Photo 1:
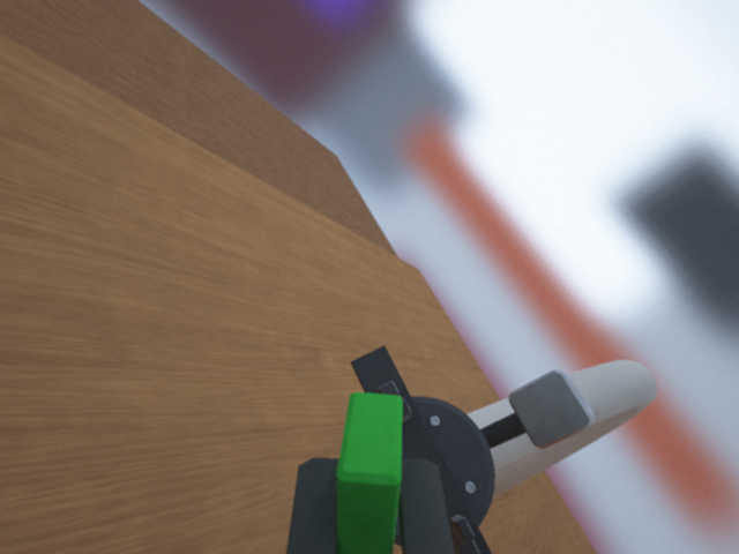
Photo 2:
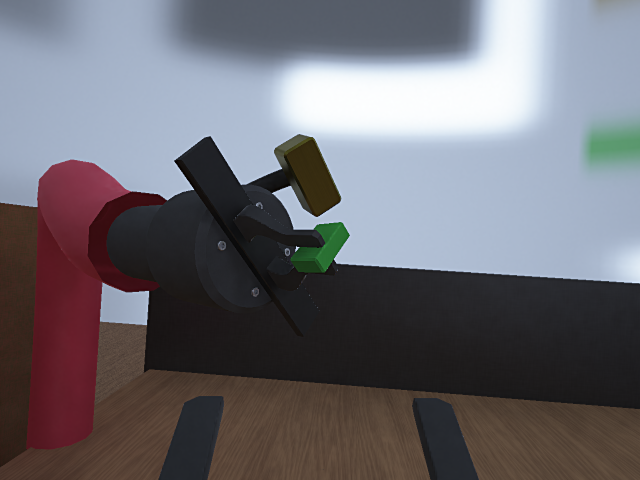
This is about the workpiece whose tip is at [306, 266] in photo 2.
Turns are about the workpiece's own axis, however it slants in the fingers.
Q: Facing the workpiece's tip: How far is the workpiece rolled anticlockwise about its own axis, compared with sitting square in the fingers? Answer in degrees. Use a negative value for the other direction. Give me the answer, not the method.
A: +5

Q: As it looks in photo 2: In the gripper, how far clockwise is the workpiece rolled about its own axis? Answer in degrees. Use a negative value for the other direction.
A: -5

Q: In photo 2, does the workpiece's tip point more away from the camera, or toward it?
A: Toward

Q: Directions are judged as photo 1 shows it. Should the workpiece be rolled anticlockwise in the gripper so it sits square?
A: Yes
